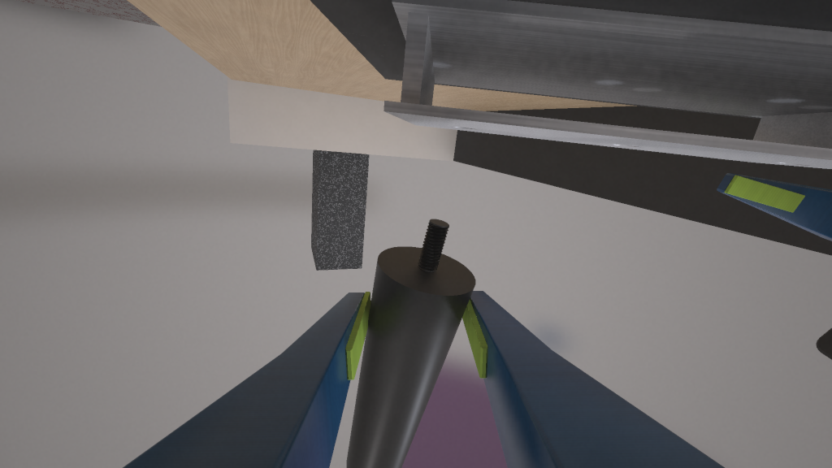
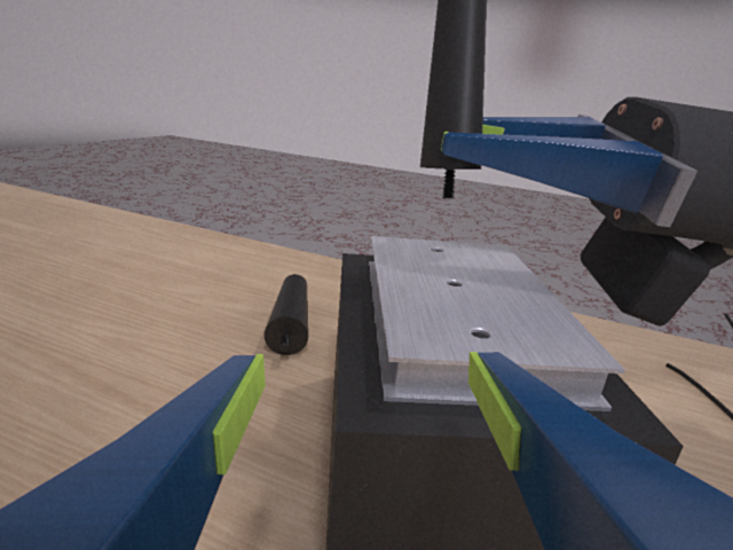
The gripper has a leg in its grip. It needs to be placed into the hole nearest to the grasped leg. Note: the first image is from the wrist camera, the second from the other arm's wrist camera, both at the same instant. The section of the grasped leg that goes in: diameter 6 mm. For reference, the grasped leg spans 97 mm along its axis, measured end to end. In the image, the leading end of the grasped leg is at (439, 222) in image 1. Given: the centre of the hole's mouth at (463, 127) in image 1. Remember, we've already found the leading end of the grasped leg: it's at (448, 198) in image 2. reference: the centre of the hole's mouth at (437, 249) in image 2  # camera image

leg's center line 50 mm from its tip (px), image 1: (400, 364)
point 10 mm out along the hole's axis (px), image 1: (457, 166)
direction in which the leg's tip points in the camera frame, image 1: [0.23, -0.91, -0.33]
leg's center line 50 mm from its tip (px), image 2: (455, 88)
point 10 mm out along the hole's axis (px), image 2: (439, 230)
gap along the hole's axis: 26 mm
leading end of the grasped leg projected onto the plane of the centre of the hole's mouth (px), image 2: (440, 247)
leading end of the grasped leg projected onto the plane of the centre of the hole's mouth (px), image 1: (452, 126)
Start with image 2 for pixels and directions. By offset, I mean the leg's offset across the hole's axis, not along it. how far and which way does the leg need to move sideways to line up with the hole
2 mm left
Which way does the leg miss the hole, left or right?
right
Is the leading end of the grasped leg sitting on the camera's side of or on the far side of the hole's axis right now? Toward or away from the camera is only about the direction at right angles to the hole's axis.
far side
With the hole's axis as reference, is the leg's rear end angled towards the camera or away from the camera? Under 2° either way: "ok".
away
